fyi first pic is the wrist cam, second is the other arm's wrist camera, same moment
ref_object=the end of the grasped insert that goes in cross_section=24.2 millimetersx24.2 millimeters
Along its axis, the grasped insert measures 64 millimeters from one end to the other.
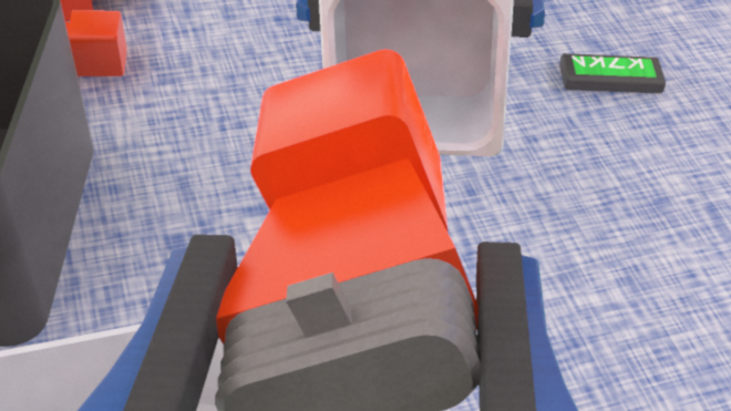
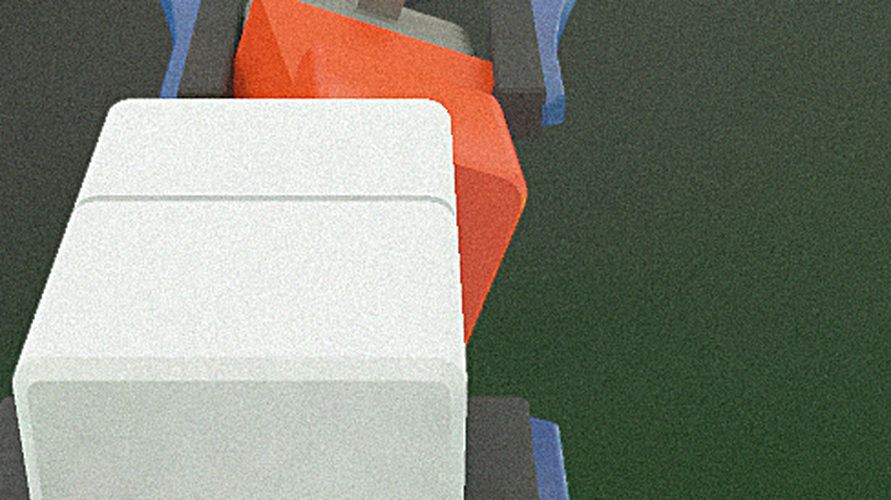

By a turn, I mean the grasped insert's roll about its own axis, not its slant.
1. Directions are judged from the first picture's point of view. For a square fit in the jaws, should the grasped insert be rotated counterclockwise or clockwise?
Clockwise
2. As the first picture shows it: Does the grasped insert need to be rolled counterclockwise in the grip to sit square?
No
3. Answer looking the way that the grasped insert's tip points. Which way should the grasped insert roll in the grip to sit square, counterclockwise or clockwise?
Clockwise
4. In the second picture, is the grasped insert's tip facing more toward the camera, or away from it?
Toward
